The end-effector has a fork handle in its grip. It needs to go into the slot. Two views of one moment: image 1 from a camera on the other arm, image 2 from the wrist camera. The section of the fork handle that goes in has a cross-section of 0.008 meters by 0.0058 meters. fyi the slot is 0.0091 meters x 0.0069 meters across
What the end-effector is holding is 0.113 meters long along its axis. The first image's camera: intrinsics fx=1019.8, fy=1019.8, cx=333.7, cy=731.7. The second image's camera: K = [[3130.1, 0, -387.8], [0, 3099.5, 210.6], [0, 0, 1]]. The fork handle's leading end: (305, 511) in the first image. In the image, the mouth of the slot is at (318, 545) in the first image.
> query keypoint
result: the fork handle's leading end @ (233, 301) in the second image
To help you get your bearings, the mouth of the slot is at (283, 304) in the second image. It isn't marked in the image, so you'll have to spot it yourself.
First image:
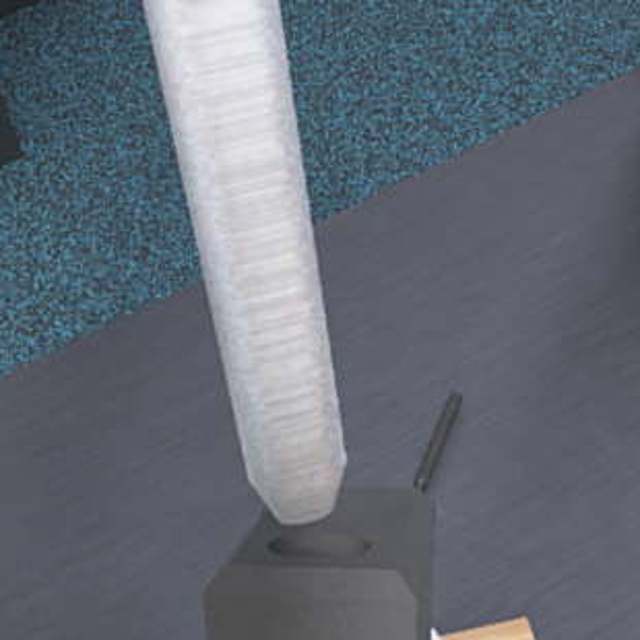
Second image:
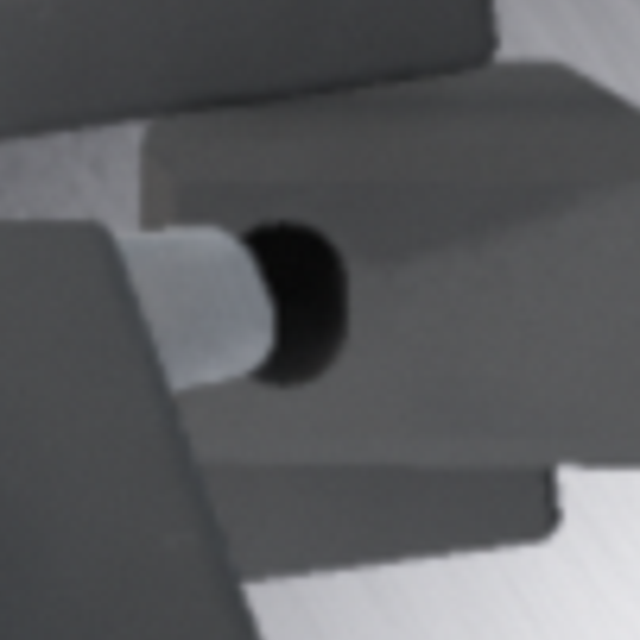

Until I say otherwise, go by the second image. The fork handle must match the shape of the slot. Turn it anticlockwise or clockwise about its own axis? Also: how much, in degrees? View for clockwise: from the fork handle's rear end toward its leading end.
Clockwise, 23°
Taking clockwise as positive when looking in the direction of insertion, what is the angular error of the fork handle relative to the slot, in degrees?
-23°
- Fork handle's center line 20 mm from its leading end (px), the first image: (259, 263)
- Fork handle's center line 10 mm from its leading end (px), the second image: (175, 308)
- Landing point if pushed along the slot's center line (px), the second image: (233, 291)
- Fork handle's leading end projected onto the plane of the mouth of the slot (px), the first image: (306, 554)
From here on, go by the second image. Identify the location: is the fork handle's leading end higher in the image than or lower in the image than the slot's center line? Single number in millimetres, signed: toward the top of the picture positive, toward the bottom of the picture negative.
+0.6
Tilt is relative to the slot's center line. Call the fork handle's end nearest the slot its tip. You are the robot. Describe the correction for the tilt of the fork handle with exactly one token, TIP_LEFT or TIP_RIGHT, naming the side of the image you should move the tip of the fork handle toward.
TIP_LEFT
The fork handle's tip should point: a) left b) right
a
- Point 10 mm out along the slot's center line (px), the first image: (315, 428)
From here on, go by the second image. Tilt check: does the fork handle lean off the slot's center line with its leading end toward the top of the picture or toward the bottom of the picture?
Down
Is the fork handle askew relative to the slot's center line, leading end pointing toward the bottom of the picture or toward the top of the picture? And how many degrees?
Down, 5°
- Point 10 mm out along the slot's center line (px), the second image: (285, 330)
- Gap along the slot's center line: 3.8 mm
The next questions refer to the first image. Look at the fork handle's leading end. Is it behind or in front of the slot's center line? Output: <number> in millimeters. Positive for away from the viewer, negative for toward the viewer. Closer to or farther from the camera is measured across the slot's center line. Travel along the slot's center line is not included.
-2.5
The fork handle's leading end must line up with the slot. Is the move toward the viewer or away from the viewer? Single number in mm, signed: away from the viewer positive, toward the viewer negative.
+2.5
